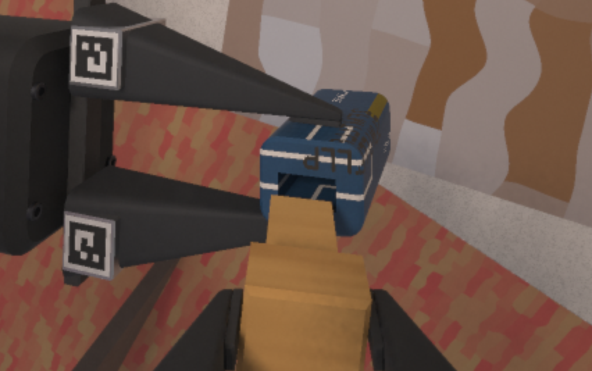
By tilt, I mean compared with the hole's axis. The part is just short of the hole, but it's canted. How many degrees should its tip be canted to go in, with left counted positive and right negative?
-17°
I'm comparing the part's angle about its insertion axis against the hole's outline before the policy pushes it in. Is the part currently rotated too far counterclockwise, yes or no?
No.
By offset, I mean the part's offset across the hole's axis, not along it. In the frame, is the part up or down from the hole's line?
It's down from the line in the frame.
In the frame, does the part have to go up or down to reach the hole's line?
It has to go up in the frame.
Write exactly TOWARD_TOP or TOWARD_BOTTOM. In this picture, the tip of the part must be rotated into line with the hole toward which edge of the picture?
TOWARD_BOTTOM
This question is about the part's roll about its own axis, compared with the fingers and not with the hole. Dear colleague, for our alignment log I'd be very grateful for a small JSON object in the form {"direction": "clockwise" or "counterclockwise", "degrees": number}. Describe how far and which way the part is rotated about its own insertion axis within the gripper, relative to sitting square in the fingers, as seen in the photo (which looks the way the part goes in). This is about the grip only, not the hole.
{"direction": "clockwise", "degrees": 7}
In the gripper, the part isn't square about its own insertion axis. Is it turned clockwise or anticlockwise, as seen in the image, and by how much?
clockwise, 7°
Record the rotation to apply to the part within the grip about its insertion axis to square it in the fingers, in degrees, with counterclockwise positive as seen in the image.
+7°
